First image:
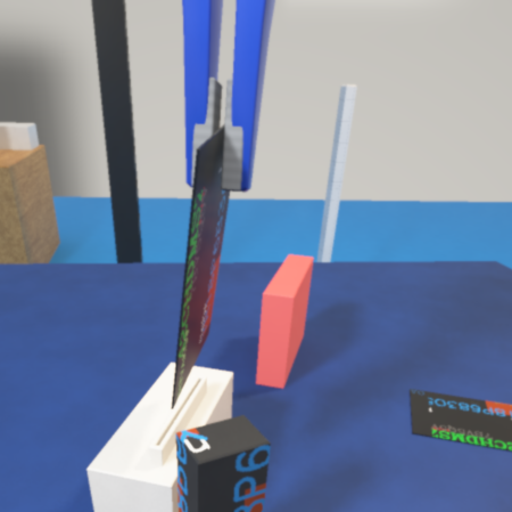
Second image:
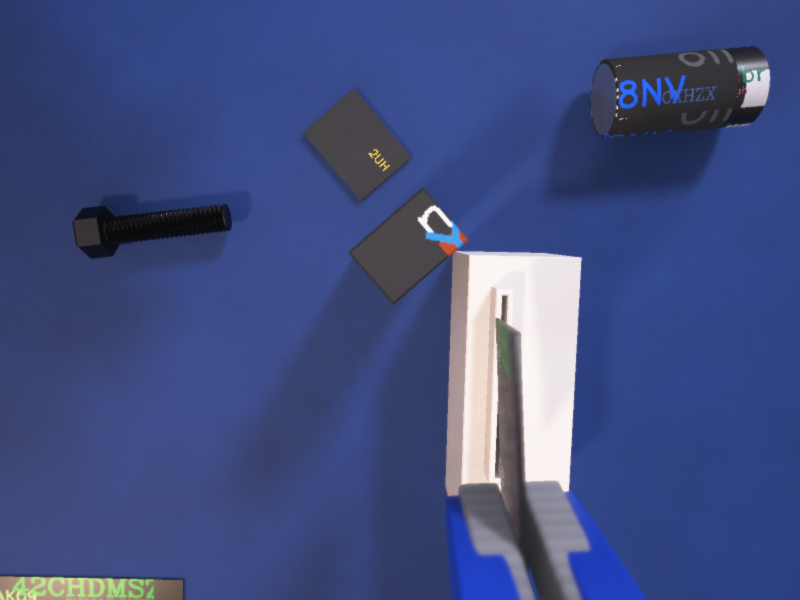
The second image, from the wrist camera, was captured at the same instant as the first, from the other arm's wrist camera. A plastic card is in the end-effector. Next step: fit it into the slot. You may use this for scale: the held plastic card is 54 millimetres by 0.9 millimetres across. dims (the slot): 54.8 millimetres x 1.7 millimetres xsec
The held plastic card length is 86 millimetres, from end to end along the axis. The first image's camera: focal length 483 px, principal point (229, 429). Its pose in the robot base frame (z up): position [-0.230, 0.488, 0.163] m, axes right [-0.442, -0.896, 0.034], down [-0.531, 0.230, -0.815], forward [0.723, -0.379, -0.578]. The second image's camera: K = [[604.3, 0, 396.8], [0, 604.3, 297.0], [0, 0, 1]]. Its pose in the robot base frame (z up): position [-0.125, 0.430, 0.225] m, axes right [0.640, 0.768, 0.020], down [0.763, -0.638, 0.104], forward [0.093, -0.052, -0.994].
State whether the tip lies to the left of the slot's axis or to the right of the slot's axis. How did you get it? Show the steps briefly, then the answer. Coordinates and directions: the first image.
Tip at (191, 368), slot at (181, 407)
Gap along the axis ≈ 17.1 mm
Pushed straight in, it lands at (192, 403)
Its miss has a component of 10.8 px right
Scale that way ≈ 2.37 px/mm
Offset = 10.8 / 2.37 = 4.6 mm
Final answer: right
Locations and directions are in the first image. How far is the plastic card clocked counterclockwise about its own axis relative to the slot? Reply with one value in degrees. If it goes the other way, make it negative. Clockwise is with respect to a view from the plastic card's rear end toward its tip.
3
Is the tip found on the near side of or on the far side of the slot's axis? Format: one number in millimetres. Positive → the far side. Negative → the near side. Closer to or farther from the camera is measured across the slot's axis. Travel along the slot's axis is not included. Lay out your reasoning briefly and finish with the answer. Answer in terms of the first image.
The first image: tip at (191, 368), slot at (181, 407)
The second image: tip at (500, 420), slot at (501, 388)
Let g be the gap along the axis, d the offset away from the first image's camera, and s the offset to the right in the first image
s ≈ 4.6 mm
In the first image it looks 15.8 mm out along the axis: 0.84 g + 0.54 d - 0.01 s = 15.8
In the second image it looks 6.4 mm out along the axis: 0.31 g + 0.9 d - 0.31 s = 6.4
Solving: g = 17.0 mm, d = 2.8 mm
Final answer: 2.8
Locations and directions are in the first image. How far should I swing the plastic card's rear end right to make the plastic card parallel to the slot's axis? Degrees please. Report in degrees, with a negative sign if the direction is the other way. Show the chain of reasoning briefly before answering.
Tip at (191, 368)
50 mm back along its center line: (207, 249)
If it were straight, that would be at (190, 239)
The difference has a component of 16.2 px right
At about 2.94 px/mm, that's 16.2 / 2.94 = 5.5 mm
Its rear end leans asin(5.5 / 50) = 6° that way, so its tip points left
Final answer: -6
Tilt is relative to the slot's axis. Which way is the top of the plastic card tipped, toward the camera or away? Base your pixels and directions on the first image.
toward
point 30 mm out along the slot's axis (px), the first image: (179, 341)
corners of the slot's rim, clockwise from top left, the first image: (198, 377), (202, 378), (159, 444), (155, 443)
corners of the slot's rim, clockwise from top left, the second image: (502, 297), (508, 297), (500, 476), (494, 476)
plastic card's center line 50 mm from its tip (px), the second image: (509, 471)
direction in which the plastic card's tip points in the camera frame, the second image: [0.13, 0.01, 0.99]
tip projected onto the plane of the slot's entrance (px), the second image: (489, 402)
